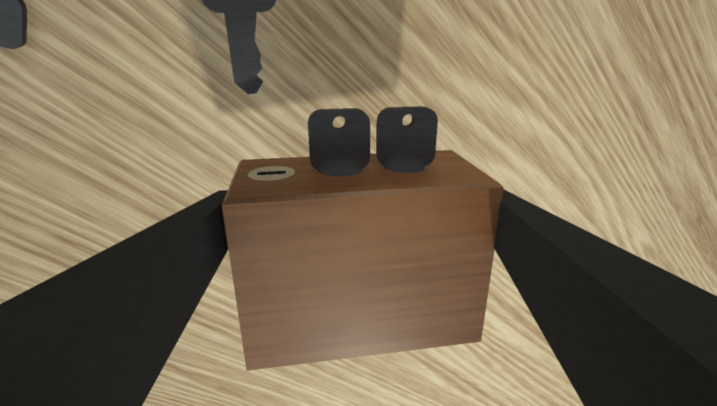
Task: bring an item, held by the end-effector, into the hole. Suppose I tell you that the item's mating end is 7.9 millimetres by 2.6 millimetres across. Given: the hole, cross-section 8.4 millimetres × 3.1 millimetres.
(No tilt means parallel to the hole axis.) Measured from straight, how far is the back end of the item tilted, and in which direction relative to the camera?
8°, toward the camera

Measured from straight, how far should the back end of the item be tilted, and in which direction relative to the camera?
8°, away from the camera

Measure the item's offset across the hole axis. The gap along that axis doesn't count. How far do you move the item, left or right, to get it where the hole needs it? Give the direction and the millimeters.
3.5 mm right

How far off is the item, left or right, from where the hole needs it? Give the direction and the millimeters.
3.5 mm left
